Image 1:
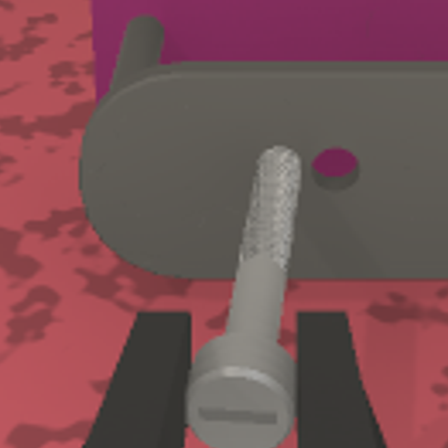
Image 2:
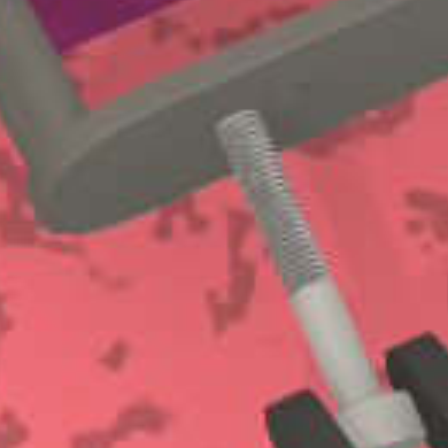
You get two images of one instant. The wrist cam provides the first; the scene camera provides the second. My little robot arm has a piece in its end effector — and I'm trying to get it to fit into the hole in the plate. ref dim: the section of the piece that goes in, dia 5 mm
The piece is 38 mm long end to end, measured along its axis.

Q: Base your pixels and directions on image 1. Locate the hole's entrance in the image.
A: (335, 169)

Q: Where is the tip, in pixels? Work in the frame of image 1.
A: (279, 164)

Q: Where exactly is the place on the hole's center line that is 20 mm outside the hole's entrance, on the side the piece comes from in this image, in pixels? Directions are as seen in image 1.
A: (344, 273)

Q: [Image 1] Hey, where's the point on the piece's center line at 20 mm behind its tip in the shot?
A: (261, 277)

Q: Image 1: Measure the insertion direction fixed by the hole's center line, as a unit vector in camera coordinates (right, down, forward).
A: [0.00, -0.30, 0.95]

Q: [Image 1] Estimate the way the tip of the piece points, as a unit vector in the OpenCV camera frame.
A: [0.09, -0.35, 0.93]

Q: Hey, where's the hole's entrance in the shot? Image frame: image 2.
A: (287, 97)

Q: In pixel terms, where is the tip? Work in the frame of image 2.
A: (236, 120)

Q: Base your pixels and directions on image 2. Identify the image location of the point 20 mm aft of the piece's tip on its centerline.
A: (312, 291)

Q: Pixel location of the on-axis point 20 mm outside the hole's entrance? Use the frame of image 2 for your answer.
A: (380, 255)

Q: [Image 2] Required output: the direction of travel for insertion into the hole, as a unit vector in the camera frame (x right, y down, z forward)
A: [-0.43, -0.80, 0.42]

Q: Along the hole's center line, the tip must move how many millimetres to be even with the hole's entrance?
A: 0.4 mm

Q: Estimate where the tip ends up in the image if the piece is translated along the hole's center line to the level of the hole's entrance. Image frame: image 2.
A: (234, 117)

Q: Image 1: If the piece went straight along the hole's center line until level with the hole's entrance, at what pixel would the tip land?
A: (279, 163)

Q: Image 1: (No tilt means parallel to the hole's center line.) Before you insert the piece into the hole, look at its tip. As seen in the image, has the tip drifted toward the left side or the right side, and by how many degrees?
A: The right side, 5.5 degrees

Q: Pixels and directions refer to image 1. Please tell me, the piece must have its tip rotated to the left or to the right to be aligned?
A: To the left.

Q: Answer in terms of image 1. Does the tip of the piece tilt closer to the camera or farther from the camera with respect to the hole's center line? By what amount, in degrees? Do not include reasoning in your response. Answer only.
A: 2.9° closer

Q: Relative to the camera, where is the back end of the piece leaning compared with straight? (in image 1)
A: Away from the camera

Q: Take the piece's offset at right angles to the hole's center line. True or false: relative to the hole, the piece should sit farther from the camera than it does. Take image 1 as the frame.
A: True

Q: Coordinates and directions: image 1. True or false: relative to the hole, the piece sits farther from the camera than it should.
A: False

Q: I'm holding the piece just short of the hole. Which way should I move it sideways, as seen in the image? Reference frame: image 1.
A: Right.
